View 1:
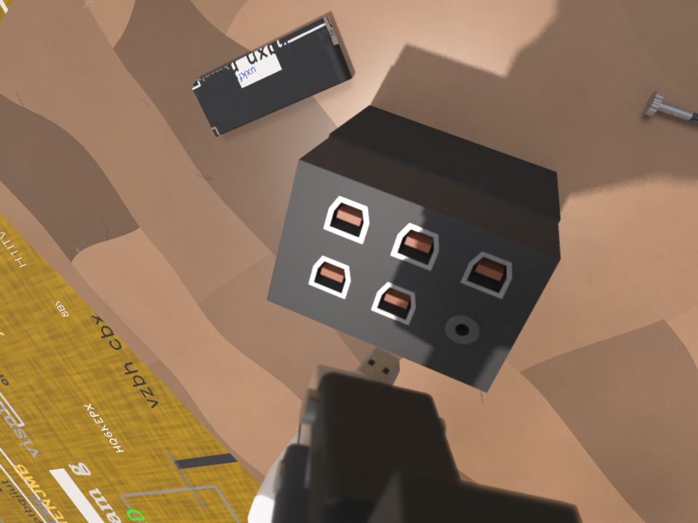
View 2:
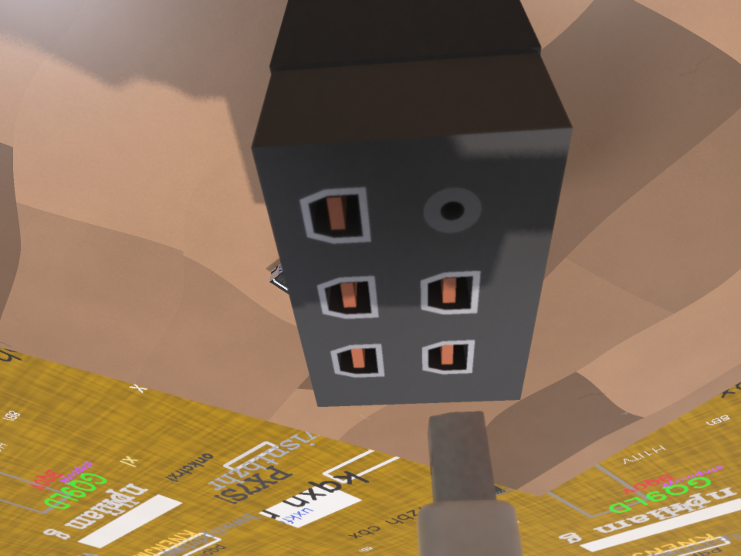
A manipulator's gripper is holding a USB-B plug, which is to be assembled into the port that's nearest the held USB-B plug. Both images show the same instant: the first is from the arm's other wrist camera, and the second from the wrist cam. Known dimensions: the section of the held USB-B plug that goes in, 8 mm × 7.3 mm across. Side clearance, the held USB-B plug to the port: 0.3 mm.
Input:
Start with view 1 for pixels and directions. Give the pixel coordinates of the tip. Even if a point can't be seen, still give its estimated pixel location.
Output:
[383, 363]
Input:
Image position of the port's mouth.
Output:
[395, 302]
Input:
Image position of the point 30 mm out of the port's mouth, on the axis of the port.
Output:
[365, 370]
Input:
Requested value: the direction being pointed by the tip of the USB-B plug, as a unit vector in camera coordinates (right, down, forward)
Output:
[0.43, -0.40, 0.81]
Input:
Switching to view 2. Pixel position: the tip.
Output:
[453, 423]
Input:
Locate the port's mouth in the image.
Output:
[449, 293]
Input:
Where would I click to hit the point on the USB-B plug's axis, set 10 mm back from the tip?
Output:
[462, 495]
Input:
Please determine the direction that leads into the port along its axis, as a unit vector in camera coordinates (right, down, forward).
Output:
[0.01, -0.71, 0.70]
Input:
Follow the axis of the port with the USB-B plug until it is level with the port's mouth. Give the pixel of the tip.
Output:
[439, 281]
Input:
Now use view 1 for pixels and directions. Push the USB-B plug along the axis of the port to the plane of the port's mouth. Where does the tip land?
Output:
[409, 301]
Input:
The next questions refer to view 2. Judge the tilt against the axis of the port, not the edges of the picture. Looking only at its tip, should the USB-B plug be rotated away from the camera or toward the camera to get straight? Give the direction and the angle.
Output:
Away from the camera, 8°
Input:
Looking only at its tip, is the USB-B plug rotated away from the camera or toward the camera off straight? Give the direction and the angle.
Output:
Toward the camera, 8°
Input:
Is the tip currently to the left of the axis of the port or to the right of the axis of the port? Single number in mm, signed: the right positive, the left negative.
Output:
-2
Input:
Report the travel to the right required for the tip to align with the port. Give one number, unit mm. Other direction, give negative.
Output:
2
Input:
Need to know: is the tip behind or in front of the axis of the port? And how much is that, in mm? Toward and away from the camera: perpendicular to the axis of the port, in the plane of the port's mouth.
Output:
in front, 3 mm
